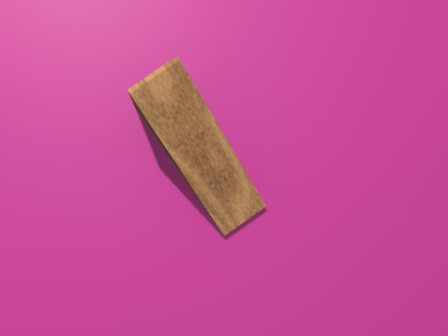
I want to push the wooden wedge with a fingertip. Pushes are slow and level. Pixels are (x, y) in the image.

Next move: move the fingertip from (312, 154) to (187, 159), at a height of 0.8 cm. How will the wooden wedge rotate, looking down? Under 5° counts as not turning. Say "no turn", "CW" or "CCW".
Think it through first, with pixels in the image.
In the image, it goes mostly left.
The center of mass is at (188, 135).
The push's line passes below the center of mass.
Pushing left, below the center of mass, turns it clockwise.
Answer: CW
